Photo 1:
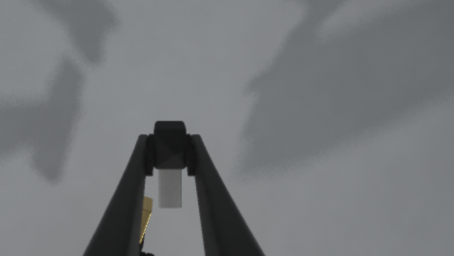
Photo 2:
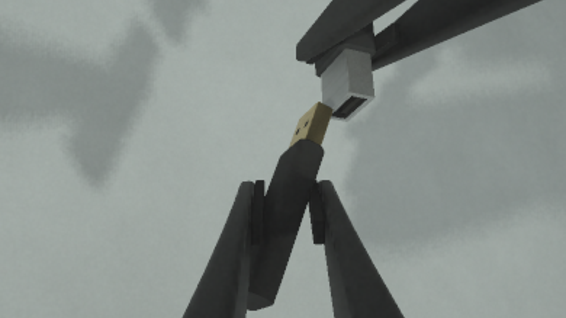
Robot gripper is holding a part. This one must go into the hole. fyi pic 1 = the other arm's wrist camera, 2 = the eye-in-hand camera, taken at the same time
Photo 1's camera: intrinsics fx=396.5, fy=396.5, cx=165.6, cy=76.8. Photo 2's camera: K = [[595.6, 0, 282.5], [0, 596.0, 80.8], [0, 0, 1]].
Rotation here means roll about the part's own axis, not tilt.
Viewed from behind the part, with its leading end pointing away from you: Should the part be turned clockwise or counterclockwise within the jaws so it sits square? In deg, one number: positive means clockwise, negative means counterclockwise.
-24
